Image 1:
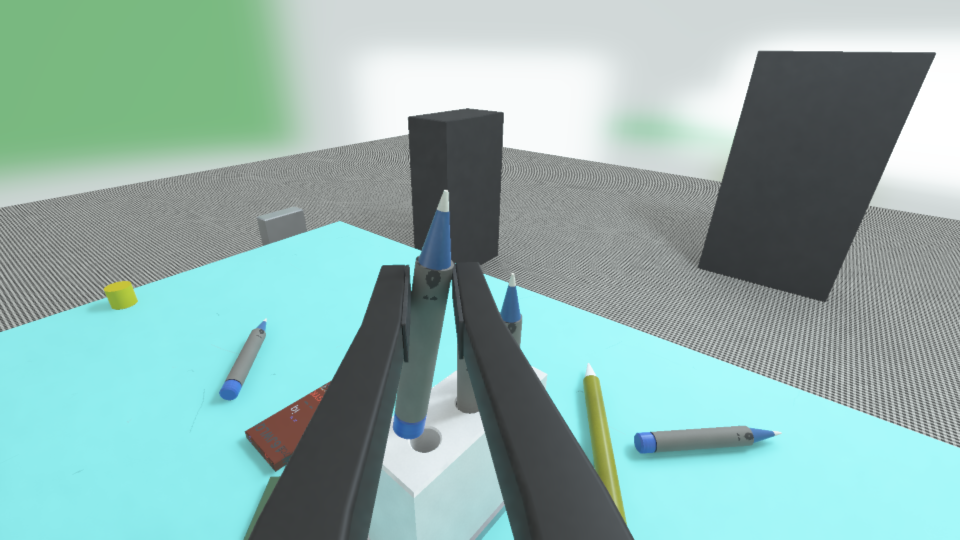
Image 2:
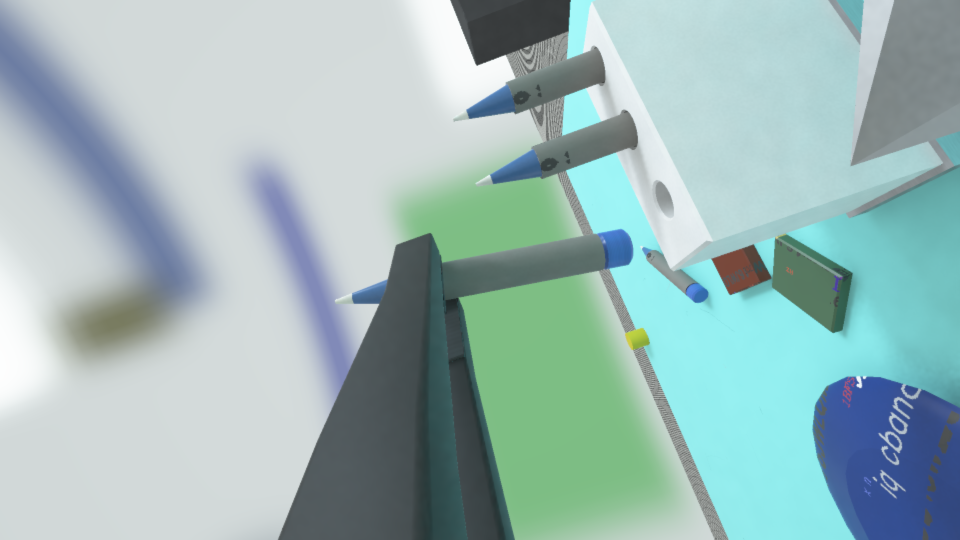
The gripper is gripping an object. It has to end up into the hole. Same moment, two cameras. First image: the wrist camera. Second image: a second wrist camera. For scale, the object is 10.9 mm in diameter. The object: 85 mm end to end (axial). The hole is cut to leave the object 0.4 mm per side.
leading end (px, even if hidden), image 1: [408, 428]
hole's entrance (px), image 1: [425, 438]
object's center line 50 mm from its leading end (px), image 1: [427, 306]
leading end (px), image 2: [626, 246]
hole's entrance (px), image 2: [662, 200]
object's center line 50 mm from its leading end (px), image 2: [457, 278]
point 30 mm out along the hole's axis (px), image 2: [567, 233]
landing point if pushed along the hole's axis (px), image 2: [681, 227]
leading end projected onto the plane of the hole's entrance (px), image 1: [410, 461]

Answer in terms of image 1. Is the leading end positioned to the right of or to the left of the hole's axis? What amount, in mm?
left, 5.9 mm

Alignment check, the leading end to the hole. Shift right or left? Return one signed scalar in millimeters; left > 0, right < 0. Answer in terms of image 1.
-5.9

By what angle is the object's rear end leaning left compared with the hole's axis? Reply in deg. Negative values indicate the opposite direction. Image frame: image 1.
-10

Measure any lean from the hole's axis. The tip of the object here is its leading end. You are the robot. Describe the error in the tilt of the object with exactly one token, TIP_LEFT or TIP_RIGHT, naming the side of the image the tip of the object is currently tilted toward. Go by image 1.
TIP_LEFT

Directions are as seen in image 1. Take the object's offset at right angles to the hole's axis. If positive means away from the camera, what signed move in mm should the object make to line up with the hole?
+9.3 mm

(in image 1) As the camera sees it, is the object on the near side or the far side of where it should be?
the near side

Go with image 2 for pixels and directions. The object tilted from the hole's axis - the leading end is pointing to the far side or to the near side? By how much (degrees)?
far side, 5°

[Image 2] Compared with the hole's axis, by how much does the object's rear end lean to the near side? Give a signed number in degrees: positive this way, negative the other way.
5
